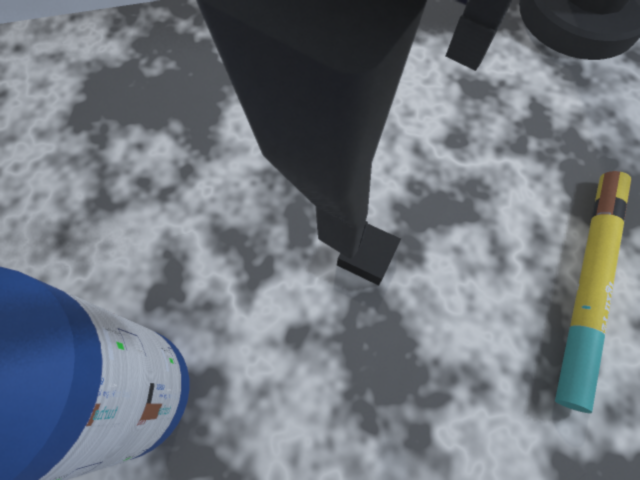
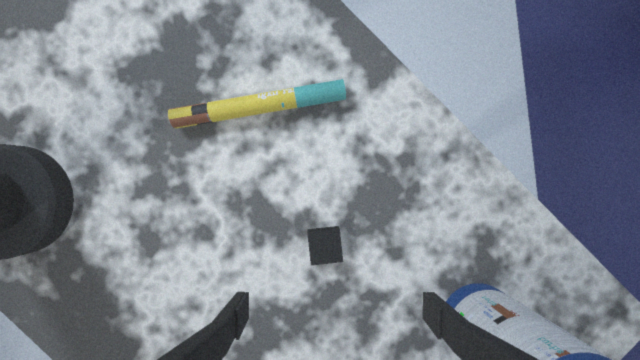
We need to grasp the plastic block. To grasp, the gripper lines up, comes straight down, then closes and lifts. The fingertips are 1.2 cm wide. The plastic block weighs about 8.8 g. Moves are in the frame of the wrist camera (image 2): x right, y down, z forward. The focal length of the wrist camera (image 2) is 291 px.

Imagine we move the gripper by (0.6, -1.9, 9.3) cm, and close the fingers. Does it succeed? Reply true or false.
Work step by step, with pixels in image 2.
Open fingertips: (286, 227) and (386, 227)
Their height above the table: 2.4 cm
Way in: clear.
Between the pads: nothing. They close 1.0 cm short of it.
Answer: false

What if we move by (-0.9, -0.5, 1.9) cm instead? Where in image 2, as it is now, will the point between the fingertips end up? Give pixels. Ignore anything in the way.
(316, 279)

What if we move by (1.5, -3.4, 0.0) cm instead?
(369, 228)
